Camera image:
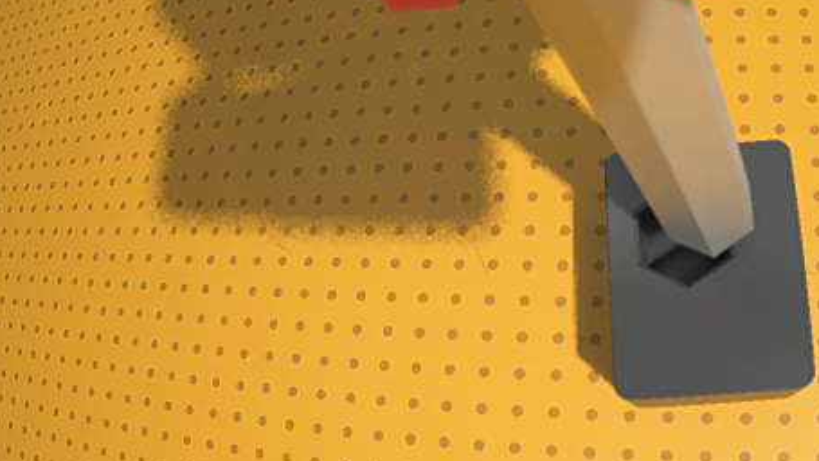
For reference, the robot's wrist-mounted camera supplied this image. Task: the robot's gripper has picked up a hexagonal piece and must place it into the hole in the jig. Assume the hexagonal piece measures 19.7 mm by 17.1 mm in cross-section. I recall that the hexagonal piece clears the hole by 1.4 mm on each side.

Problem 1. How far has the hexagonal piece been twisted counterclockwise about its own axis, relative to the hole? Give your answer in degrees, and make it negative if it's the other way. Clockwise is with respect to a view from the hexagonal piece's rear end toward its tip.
0
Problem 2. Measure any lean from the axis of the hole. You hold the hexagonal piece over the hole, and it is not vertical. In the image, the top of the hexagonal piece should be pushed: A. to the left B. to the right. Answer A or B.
B
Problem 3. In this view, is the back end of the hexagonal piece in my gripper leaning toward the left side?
Yes
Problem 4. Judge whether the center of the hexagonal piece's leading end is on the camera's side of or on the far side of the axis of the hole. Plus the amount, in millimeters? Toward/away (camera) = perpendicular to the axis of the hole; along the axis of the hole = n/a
far side, 1 mm
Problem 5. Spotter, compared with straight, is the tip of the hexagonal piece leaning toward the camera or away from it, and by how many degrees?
Toward the camera, 6°
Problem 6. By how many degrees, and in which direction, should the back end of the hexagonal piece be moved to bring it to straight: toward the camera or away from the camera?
6°, toward the camera
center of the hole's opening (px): [683, 233]
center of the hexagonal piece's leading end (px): [710, 212]
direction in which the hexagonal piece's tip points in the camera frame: [0.33, 0.37, 0.87]
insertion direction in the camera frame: [0.17, 0.28, 0.94]
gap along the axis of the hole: 10 mm
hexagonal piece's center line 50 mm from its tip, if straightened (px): [708, 98]
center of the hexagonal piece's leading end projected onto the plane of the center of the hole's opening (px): [710, 227]
